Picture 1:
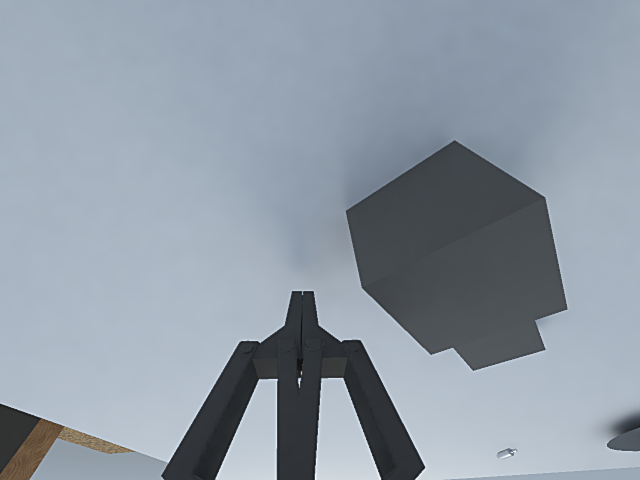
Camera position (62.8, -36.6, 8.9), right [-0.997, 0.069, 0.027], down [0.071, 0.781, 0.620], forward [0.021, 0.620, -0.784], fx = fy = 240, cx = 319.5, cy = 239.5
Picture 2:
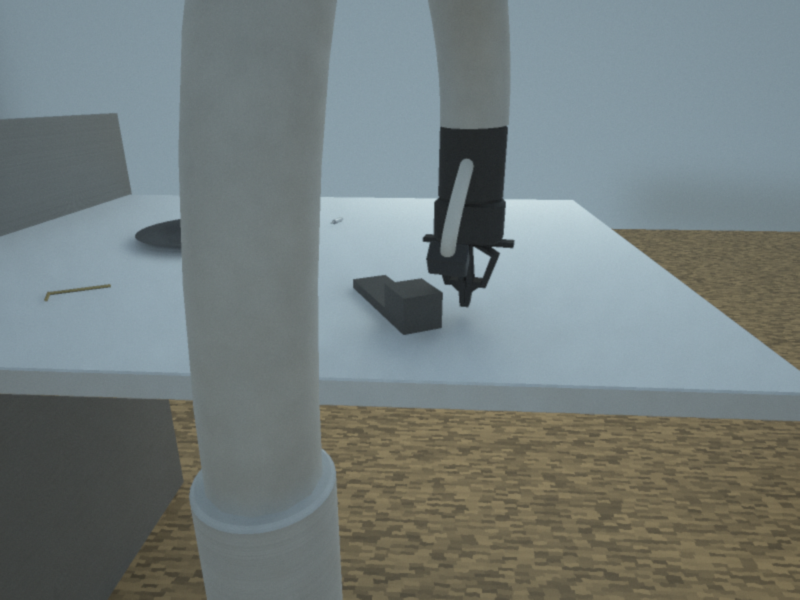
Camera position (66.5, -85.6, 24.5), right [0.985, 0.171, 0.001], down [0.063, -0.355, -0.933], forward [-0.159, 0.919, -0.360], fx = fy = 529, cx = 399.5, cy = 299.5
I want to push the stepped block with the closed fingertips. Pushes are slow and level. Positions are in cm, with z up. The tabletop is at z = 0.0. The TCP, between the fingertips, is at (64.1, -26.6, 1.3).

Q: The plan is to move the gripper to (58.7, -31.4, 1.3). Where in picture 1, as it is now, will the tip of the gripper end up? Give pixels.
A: (431, 214)

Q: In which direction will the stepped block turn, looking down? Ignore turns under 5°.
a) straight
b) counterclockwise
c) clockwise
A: c

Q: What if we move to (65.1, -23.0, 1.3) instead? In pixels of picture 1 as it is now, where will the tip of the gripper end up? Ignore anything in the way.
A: (293, 341)

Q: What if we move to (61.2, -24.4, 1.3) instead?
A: (360, 324)
